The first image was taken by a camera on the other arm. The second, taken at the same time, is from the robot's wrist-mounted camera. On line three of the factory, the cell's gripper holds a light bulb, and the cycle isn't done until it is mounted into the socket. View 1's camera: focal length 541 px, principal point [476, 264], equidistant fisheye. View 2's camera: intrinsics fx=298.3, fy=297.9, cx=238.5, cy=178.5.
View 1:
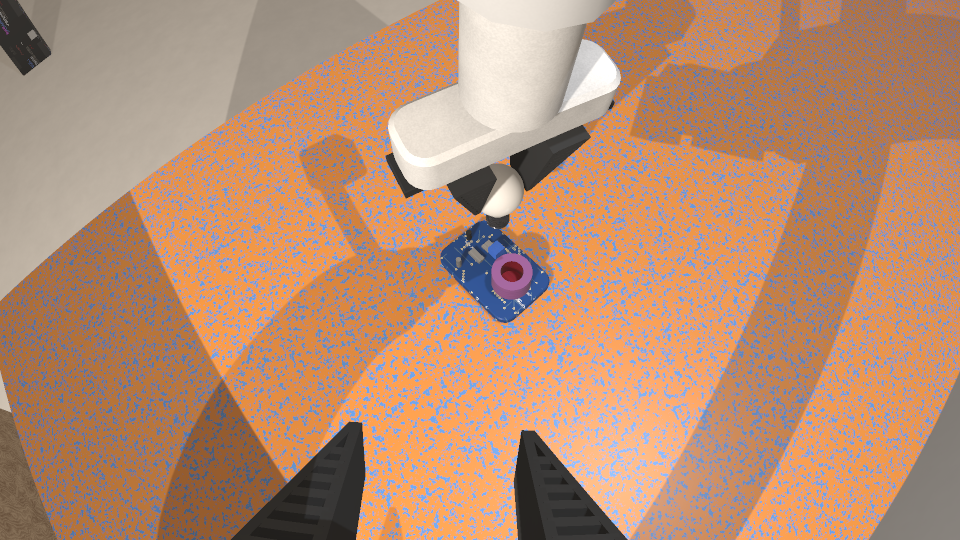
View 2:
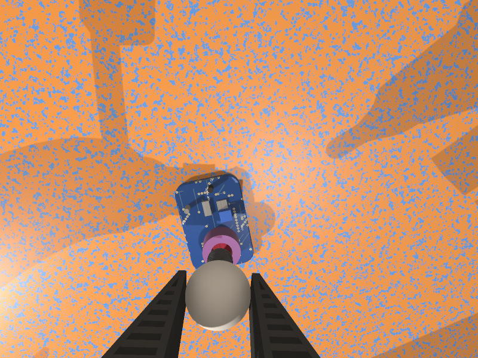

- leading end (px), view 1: [497, 219]
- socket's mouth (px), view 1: [512, 271]
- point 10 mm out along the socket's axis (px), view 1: [512, 264]
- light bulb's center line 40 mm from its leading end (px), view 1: [497, 180]
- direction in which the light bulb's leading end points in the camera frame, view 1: [0.04, 0.43, 0.90]
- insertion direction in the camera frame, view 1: [0.02, 0.45, 0.89]
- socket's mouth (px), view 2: [221, 253]
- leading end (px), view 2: [220, 259]
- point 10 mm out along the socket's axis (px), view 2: [221, 260]
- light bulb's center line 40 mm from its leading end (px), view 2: [217, 307]
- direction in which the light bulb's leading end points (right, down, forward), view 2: [-0.04, -0.22, 0.97]
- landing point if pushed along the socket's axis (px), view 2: [219, 229]
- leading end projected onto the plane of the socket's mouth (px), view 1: [496, 252]
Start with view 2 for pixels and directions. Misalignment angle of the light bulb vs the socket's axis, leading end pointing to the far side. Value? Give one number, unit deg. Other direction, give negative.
-0.2
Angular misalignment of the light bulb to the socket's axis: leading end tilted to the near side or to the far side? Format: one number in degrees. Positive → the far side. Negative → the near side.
-0.2
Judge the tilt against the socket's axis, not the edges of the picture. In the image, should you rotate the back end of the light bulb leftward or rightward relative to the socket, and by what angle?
Rightward, 1.7°
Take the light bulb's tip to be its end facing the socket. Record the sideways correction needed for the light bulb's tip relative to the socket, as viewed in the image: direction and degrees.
Left, 1.7°
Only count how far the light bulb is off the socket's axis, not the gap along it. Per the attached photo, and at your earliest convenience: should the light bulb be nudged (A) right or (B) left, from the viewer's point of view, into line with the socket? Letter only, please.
A
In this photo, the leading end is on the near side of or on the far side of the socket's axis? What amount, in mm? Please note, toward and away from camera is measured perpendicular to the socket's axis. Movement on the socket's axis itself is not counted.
near side, 17 mm
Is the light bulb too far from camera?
No
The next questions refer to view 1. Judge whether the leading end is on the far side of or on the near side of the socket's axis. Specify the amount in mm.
far side, 13 mm
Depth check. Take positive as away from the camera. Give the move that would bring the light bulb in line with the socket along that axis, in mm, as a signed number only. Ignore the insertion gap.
-13
